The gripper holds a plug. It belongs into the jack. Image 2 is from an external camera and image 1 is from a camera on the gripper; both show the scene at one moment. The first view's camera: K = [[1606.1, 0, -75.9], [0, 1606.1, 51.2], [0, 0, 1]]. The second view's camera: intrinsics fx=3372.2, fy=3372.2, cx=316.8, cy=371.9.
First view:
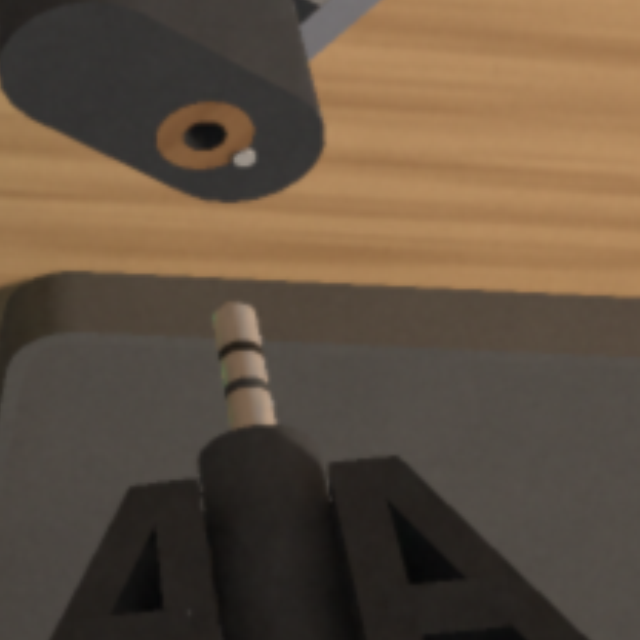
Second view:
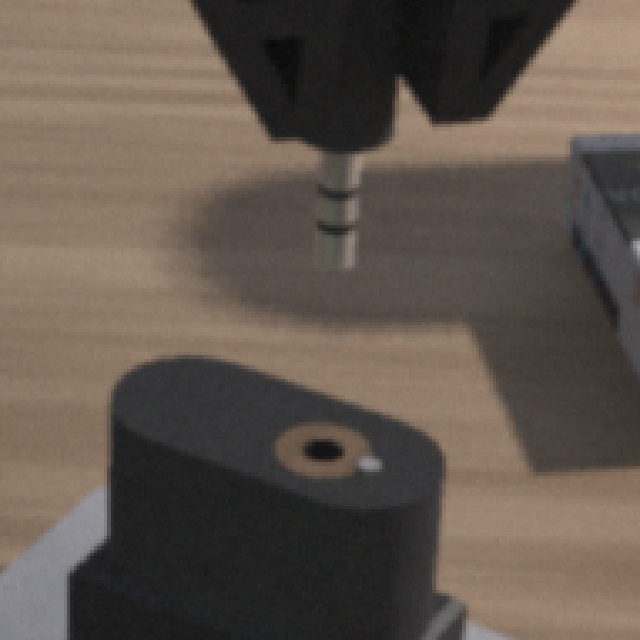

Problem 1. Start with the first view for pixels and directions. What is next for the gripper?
It's lined up and straight, so guide it straight in.
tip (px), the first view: (233, 311)
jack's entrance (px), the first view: (204, 135)
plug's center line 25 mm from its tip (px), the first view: (281, 591)
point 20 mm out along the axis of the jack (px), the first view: (235, 310)
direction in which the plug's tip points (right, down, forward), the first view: [0.00, -0.69, 0.72]
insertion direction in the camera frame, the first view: [0.00, -0.69, 0.72]
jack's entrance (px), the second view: (323, 451)
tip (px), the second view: (333, 265)
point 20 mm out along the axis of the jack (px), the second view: (335, 265)
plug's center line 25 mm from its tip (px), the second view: (349, 14)
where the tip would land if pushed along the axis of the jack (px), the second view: (321, 451)
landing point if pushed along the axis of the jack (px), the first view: (202, 136)
